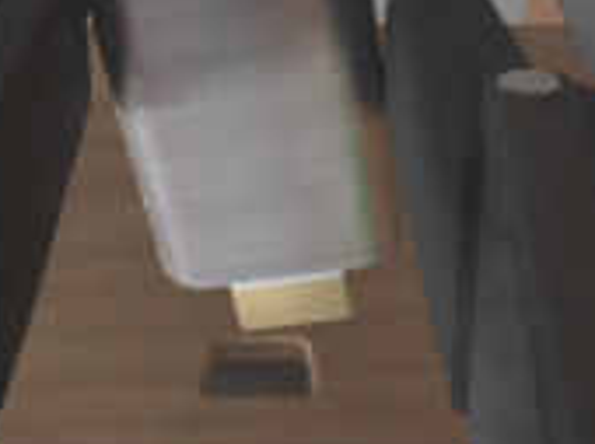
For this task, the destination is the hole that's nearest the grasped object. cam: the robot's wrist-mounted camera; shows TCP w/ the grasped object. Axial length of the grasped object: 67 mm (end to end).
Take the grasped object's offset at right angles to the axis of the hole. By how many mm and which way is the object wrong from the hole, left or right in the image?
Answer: 5 mm right
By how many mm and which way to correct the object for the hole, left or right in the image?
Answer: 5 mm left
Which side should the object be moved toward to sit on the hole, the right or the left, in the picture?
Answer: left
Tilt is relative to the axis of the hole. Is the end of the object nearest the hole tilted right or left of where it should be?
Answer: right
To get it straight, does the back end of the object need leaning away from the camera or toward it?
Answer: Toward the camera
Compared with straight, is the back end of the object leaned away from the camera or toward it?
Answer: Away from the camera
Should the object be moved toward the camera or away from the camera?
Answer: toward the camera
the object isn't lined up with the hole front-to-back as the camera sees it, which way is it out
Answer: back, away from the camera
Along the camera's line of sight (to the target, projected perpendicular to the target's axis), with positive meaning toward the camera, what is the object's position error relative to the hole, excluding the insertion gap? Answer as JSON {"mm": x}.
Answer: {"mm": -4}
